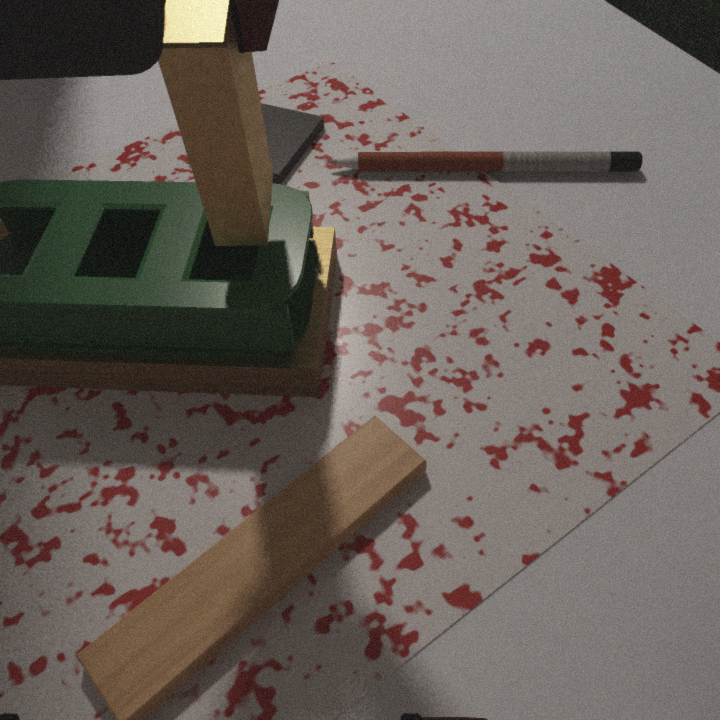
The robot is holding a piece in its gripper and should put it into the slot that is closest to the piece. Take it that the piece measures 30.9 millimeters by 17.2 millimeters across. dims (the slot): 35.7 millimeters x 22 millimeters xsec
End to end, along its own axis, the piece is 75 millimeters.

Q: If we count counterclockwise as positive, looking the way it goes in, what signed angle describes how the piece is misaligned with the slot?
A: 4°

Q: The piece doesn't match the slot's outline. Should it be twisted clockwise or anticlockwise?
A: clockwise

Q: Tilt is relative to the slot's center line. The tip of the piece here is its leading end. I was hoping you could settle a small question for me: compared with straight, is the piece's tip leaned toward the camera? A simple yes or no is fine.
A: No

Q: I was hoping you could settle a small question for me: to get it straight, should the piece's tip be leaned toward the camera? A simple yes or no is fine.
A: Yes

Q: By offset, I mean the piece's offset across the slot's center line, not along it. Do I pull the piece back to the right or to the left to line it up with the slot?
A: left

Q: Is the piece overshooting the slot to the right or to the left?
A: right

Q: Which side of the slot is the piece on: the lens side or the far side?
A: the lens side

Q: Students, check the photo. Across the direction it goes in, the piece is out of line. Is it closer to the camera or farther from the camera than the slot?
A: Closer

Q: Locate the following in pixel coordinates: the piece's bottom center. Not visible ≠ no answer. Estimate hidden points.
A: (245, 211)

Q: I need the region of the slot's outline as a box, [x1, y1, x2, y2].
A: [187, 208, 267, 278]

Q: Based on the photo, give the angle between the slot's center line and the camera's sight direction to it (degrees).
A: 49 degrees

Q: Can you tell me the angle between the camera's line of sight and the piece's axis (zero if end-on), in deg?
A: 43 degrees

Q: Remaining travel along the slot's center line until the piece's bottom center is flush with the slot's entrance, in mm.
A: 14.2 mm

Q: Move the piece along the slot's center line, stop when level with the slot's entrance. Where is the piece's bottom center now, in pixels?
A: (252, 242)
